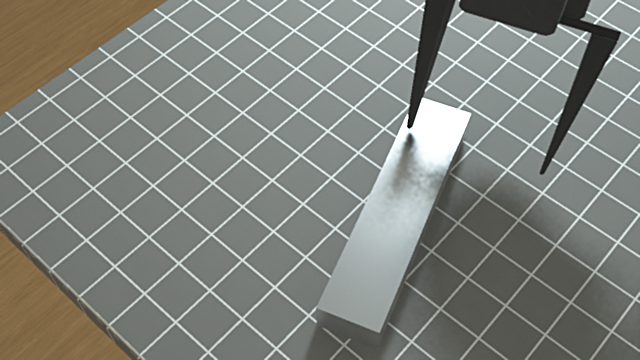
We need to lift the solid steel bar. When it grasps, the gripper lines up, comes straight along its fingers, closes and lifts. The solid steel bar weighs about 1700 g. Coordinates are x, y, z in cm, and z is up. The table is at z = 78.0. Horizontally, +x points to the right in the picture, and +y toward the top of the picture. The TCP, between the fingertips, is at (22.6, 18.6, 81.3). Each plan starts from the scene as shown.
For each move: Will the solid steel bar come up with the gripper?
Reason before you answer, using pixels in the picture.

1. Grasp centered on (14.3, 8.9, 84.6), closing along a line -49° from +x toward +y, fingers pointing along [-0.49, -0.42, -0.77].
Open fingertips: (312, 197) and (418, 302)
Their height above the table: 6.6 cm
Way in: clear.
Between the pads: nothing. They close 4.6 cm short of it.
Answer: No

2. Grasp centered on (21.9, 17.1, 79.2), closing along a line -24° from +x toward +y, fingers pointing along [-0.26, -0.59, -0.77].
Open fingertips: (400, 163) and (526, 207)
Their height above the table: 1.2 cm
Way in: a finger hits the solid steel bar at (410, 133).
Answer: No
